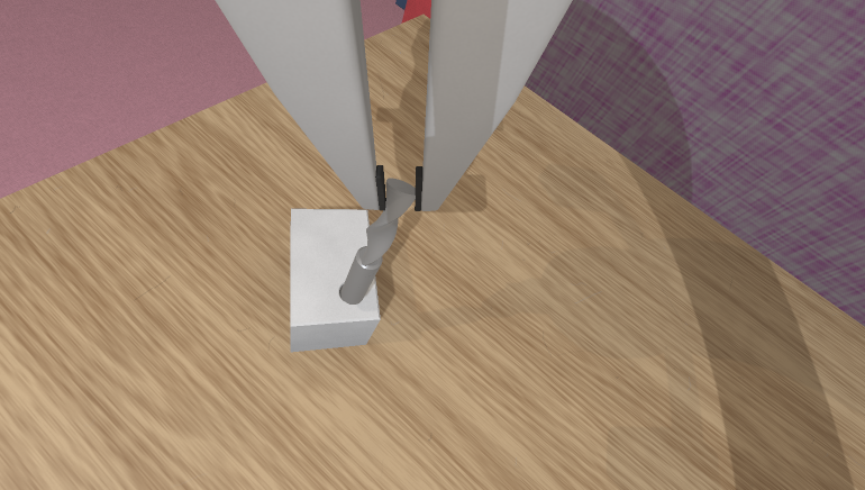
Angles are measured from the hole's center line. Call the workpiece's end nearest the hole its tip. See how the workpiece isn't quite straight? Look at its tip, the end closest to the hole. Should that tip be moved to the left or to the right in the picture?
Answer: Right

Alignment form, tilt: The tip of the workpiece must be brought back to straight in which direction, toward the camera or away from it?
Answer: The tip must be brought back 5° away from the camera.

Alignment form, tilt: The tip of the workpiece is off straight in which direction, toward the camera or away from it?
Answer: The tip is off straight by 5° toward the camera.

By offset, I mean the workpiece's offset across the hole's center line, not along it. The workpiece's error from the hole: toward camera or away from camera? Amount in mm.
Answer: Toward camera, 5.8 mm.

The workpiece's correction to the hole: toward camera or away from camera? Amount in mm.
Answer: Away from camera, 5.8 mm.
